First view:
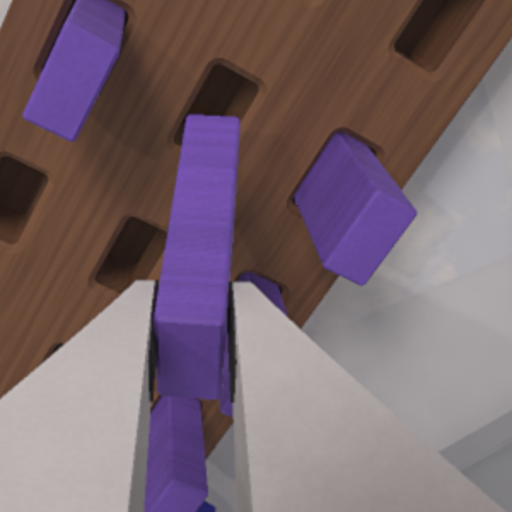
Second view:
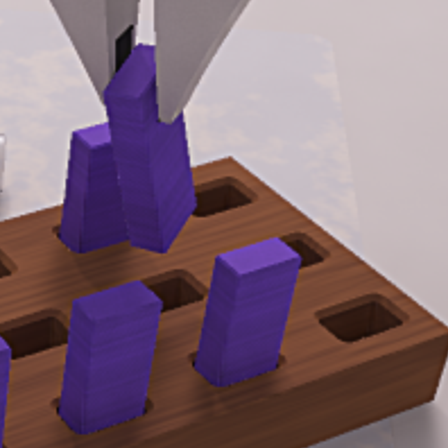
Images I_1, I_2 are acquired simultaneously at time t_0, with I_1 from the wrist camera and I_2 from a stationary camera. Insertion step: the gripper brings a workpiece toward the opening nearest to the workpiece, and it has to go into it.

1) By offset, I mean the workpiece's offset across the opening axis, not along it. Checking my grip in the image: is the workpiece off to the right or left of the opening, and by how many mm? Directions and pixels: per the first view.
Left, 3.0 mm

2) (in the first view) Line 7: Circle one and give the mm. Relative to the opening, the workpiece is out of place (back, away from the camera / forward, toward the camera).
Back, away from the camera, 1.0 mm

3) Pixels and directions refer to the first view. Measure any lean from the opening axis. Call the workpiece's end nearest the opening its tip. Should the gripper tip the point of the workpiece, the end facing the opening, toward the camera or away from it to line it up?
Away from it

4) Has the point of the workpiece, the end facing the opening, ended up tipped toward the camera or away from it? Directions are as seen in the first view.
Toward the camera

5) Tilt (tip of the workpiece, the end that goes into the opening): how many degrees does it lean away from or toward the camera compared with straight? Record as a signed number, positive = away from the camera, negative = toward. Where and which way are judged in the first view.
-14°

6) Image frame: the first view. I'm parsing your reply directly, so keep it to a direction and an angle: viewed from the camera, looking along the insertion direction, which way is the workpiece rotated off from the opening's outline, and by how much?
counterclockwise 29°

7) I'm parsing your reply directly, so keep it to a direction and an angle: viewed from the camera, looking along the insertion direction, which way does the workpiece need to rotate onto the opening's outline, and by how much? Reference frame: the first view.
clockwise 29°

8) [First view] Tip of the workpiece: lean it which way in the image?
Left
